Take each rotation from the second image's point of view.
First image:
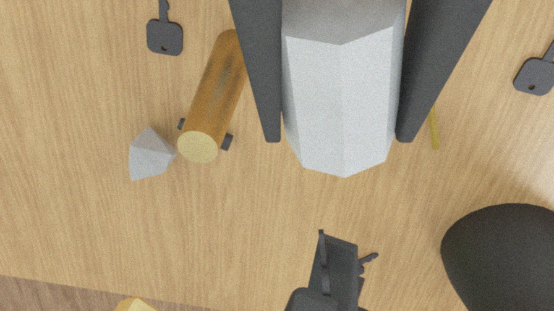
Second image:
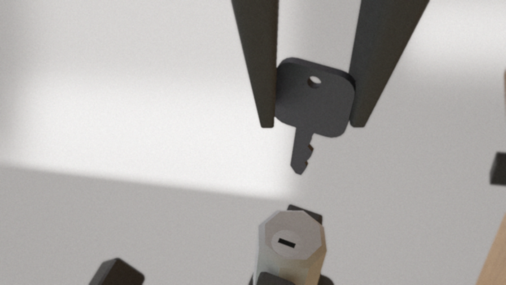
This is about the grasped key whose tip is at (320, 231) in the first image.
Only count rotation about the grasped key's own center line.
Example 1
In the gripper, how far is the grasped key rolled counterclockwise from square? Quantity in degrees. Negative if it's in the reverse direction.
-22.1
